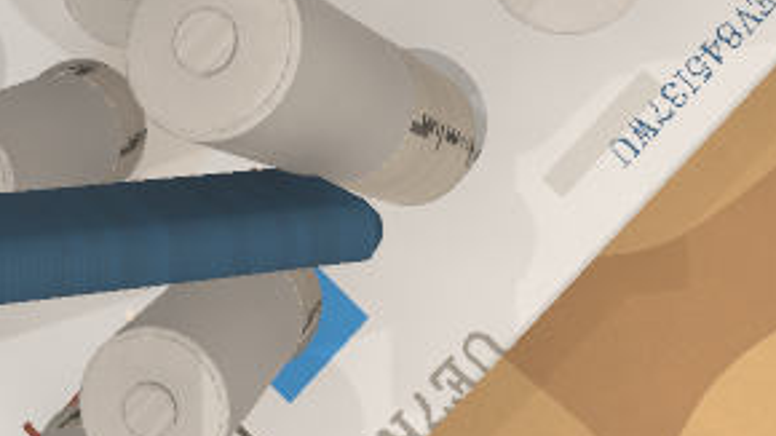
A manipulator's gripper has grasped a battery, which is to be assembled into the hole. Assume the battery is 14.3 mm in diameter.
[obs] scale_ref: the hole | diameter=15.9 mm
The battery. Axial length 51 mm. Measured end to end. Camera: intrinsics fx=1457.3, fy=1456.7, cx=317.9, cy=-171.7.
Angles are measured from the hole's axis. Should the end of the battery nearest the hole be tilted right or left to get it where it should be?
left

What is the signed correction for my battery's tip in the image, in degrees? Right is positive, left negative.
-8°

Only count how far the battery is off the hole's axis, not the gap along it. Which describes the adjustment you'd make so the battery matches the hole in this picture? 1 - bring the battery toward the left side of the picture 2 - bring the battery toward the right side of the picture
1

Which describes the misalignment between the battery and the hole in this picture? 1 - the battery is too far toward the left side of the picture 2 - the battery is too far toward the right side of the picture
2

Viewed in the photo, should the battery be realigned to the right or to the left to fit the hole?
Left

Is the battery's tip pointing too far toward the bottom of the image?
Yes

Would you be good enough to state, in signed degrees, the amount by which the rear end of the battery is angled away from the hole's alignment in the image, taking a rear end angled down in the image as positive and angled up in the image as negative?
-17°
